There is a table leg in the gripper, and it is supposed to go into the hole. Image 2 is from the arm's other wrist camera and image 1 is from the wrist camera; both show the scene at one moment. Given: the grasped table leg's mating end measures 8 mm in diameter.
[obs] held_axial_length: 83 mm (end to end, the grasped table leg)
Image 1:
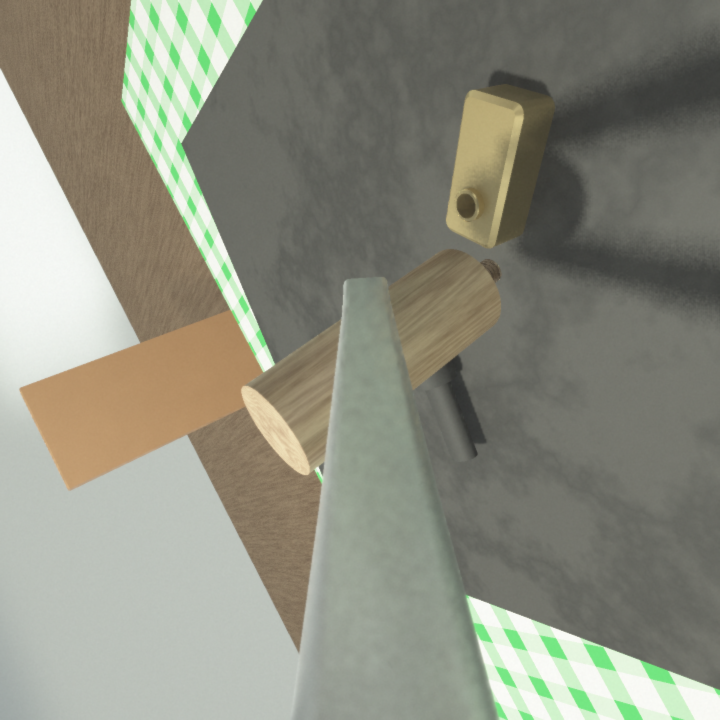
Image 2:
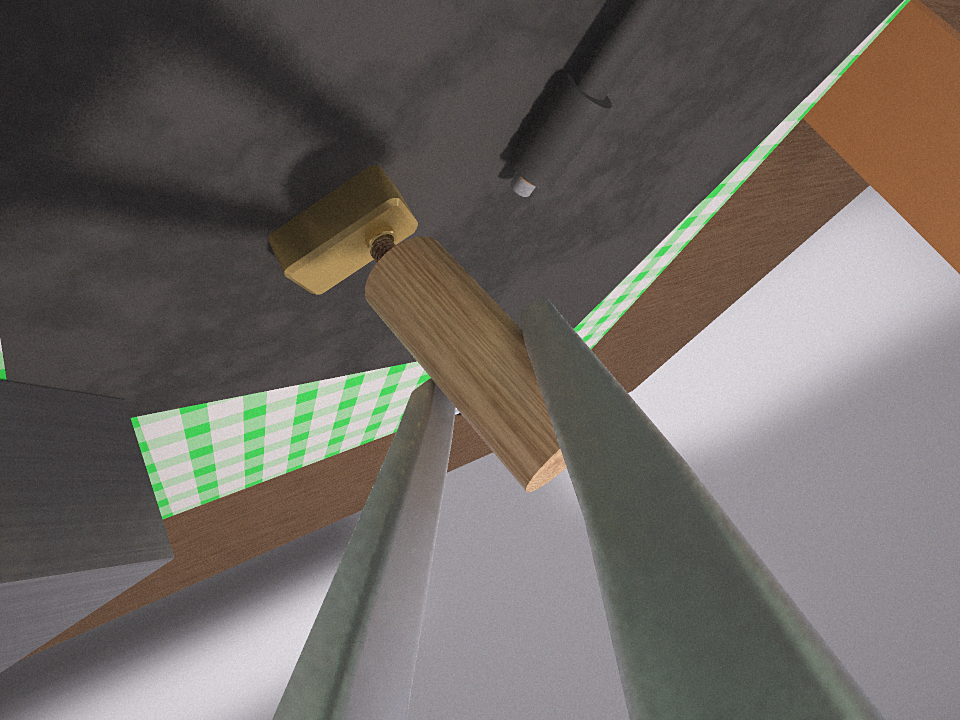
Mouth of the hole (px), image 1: [465, 206]
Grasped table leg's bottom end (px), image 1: [491, 269]
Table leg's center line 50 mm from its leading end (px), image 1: [373, 357]
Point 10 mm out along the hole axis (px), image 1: [446, 212]
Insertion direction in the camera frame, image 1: [0.77, -0.38, 0.52]
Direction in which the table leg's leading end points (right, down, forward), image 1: [0.73, -0.54, 0.42]
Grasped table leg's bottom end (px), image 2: [380, 247]
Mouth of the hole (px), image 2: [383, 242]
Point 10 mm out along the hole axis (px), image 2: [394, 263]
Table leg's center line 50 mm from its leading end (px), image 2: [483, 361]
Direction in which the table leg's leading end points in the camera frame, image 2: [-0.61, -0.69, 0.39]
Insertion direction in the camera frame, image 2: [-0.48, -0.81, 0.33]
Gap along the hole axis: 23 mm
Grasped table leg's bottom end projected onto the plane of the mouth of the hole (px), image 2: [350, 193]
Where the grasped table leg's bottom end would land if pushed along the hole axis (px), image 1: [536, 249]
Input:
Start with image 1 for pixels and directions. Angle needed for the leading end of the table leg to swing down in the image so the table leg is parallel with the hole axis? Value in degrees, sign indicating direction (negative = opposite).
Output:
10
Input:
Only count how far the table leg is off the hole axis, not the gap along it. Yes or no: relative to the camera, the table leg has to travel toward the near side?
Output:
No
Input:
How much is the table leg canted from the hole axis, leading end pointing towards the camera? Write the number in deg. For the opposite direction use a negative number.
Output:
5
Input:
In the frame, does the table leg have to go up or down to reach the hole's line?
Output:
It has to go up in the frame.
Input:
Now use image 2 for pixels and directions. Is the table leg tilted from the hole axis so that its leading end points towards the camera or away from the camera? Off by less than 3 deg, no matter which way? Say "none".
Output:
Away
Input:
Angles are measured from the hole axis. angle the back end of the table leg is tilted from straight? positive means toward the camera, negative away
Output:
+4°
